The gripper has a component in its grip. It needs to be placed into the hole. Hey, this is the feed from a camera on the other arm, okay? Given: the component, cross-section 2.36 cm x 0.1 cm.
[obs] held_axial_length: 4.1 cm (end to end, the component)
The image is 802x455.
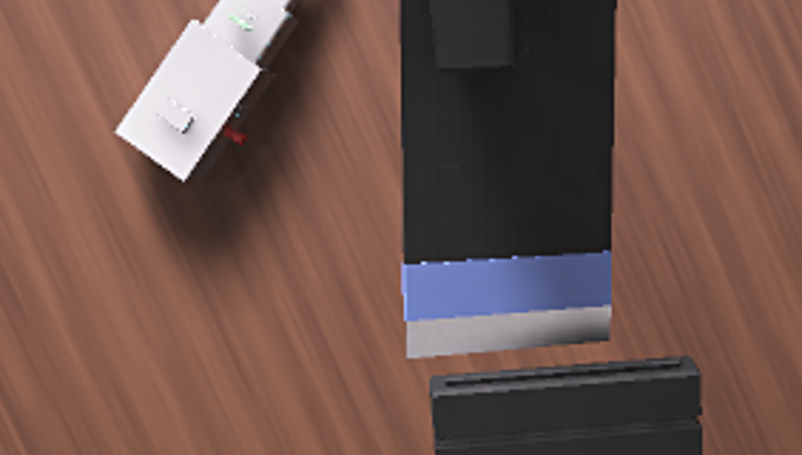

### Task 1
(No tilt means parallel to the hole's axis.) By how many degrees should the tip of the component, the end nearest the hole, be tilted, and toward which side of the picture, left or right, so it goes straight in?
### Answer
3.4° to the right
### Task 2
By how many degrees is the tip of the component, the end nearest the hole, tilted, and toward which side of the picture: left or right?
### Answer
3.4° to the left
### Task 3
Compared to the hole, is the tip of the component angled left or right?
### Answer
Left.
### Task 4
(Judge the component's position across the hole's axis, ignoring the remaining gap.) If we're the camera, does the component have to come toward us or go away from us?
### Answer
toward us
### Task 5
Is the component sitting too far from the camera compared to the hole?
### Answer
Yes
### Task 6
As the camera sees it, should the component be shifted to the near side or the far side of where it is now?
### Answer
the near side
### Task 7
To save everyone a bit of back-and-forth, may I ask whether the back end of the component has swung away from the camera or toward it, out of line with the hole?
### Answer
Away
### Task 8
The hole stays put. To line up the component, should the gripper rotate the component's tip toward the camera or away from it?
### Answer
Rotate the tip 4.7° away from the camera.
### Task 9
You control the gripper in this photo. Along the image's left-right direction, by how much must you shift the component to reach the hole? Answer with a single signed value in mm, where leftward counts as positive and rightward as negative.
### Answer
-6 mm
